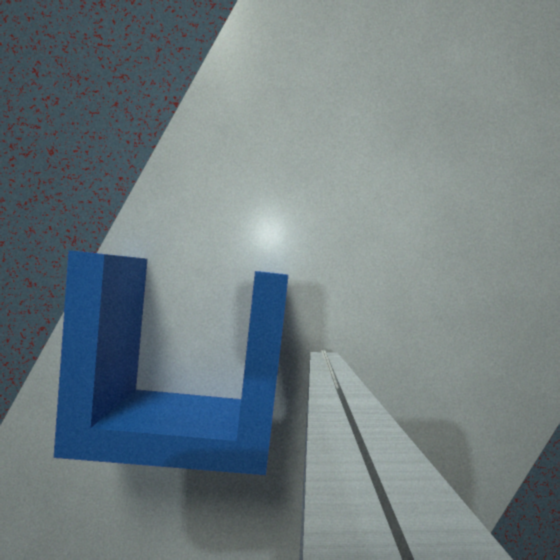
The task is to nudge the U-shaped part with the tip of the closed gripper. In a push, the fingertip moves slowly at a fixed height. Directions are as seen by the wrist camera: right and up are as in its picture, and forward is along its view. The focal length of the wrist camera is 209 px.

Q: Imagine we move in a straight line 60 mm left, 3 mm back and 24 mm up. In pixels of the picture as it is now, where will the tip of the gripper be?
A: [212, 320]

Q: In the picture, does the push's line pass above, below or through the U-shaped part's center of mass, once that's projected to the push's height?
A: Above it

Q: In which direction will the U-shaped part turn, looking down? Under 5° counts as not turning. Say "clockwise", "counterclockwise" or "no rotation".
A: counterclockwise
